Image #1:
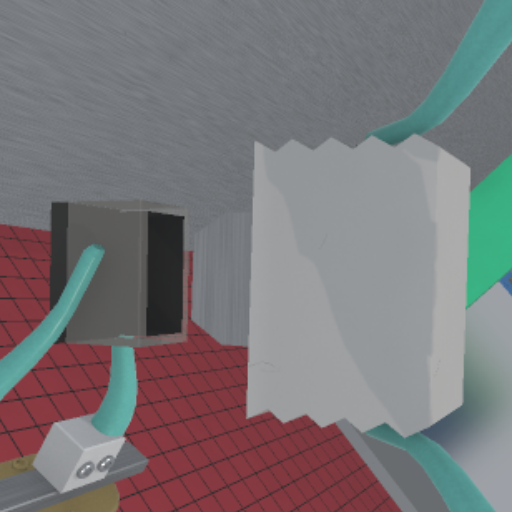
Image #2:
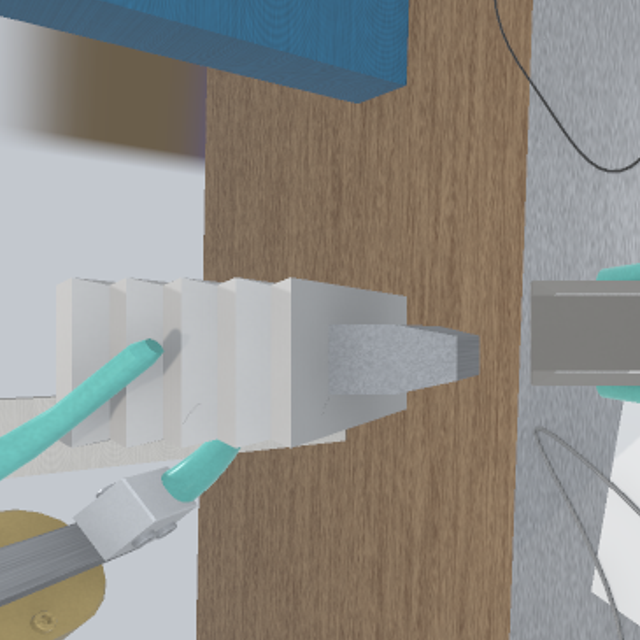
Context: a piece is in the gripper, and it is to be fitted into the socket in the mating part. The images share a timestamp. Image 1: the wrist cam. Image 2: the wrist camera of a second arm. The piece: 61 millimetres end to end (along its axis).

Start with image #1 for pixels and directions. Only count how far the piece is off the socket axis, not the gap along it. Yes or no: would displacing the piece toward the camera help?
No
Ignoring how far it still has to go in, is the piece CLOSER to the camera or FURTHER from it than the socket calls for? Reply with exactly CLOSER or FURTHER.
CLOSER
